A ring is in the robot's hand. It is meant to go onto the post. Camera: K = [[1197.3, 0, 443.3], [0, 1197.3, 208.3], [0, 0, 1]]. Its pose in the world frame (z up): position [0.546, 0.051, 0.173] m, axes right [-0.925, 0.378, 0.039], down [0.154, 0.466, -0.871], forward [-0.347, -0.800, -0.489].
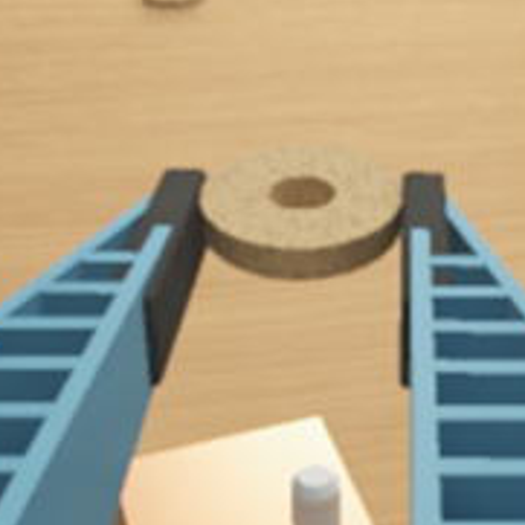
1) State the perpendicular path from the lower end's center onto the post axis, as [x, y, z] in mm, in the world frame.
[-0.7, 1.0, 0.0]
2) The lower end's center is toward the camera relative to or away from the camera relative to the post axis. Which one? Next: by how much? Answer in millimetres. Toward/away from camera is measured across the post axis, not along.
Away, 1 mm
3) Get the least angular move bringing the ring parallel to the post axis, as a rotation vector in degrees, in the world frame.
[2, -1, 0]
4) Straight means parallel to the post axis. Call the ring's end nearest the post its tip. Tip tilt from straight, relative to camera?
2° away from the camera.
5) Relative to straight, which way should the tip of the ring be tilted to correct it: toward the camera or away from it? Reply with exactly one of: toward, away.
toward
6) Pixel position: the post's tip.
(315, 475)
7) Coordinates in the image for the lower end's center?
(303, 225)
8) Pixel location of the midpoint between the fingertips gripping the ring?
(305, 207)
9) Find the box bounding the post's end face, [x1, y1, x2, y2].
[298, 464, 331, 486]
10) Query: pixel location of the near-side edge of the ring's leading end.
(304, 282)
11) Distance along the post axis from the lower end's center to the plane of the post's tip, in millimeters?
42 mm
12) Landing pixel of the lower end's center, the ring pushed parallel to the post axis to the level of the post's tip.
(308, 471)
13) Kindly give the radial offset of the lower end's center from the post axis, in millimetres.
1 mm
